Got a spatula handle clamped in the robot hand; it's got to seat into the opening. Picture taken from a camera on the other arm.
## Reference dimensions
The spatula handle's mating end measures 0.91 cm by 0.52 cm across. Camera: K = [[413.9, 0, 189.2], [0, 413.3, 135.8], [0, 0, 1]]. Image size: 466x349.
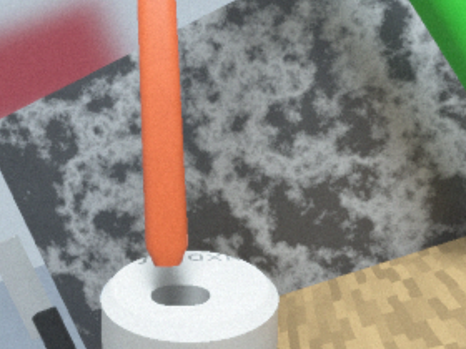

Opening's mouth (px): (180, 294)
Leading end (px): (167, 265)
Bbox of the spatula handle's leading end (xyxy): [154, 264, 180, 266]
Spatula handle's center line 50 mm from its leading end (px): (158, 41)
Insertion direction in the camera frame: [0.00, 0.99, 0.11]
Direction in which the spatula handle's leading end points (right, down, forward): [0.05, 0.99, -0.16]
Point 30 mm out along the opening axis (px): (180, 155)
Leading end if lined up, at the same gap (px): (180, 266)
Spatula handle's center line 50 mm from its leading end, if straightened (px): (166, 23)
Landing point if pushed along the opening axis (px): (167, 294)

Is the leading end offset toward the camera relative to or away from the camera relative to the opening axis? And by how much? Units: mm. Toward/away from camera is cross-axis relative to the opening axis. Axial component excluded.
Away, 0.4 mm

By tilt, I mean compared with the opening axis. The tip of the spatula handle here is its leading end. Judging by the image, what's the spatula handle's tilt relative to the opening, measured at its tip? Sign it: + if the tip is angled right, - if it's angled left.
2.4°

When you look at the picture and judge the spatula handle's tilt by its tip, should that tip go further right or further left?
The tip should go further left.

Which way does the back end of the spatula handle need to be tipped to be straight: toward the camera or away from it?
The back end needs to be tipped toward the camera.

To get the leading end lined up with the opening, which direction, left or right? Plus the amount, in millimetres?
Right, 2.7 mm

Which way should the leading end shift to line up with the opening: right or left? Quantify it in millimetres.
Right, 2.7 mm
